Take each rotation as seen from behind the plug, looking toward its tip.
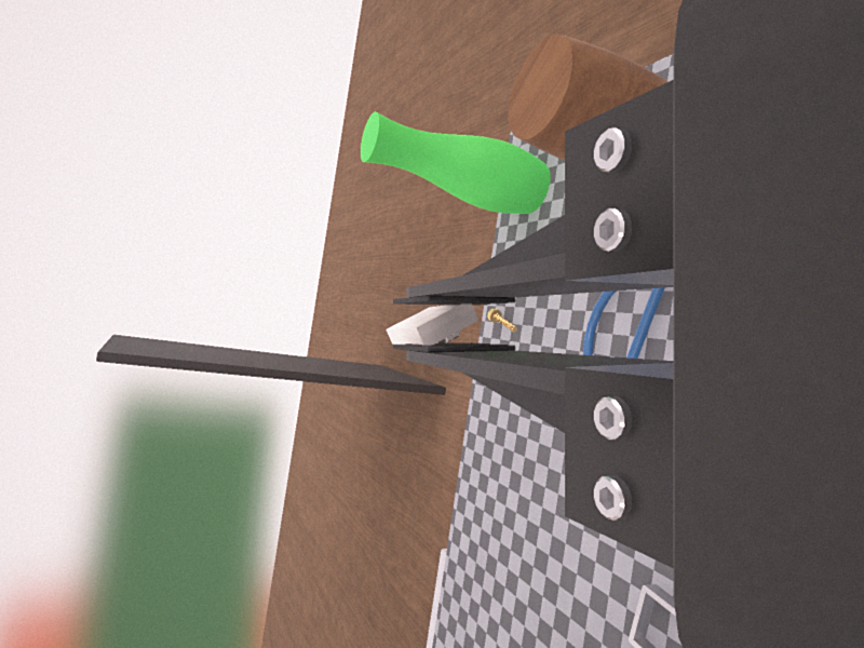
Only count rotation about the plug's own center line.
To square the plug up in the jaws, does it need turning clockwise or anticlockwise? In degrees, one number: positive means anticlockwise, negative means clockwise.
-25
